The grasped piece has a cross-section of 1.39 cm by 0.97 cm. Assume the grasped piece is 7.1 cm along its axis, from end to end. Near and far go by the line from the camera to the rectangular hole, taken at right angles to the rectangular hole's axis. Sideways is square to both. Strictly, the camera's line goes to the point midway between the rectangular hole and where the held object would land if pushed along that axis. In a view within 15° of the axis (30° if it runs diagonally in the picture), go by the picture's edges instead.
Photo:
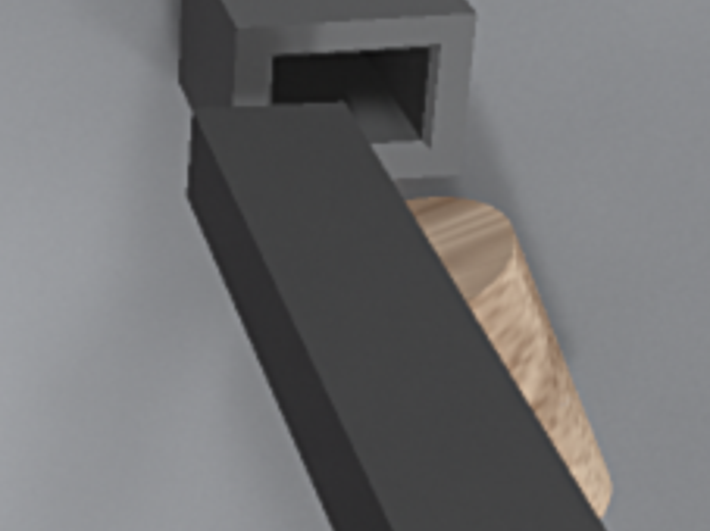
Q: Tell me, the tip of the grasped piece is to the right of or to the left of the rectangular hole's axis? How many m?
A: 0.009 m left
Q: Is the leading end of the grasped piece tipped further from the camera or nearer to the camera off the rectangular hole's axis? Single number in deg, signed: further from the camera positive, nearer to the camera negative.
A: 0.0
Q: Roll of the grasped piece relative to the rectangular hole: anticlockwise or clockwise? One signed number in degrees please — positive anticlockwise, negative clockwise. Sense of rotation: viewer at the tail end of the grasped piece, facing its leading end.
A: -1.2
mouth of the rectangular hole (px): (350, 102)
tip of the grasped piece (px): (264, 149)
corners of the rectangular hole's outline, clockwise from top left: (275, 59), (433, 50), (424, 144), (269, 154)
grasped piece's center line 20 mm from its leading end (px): (340, 294)
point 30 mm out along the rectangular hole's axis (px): (482, 317)
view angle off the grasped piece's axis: 39.2 degrees
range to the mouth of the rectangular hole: 19.3 cm
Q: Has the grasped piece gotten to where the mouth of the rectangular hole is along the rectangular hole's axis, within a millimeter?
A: no
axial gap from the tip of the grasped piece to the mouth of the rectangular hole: 0.006 m
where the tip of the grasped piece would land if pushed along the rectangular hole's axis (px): (244, 111)
